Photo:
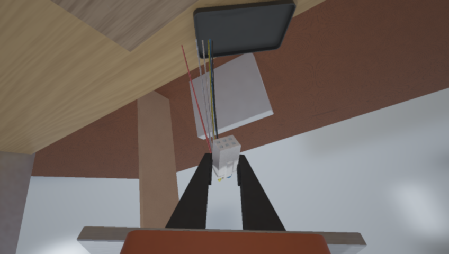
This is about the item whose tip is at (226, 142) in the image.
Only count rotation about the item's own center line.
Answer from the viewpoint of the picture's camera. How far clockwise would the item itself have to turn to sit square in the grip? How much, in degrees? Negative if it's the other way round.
26
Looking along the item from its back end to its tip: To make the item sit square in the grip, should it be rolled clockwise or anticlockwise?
anticlockwise
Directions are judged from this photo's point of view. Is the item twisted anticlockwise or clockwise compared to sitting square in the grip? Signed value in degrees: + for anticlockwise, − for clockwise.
26
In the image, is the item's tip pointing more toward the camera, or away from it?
toward
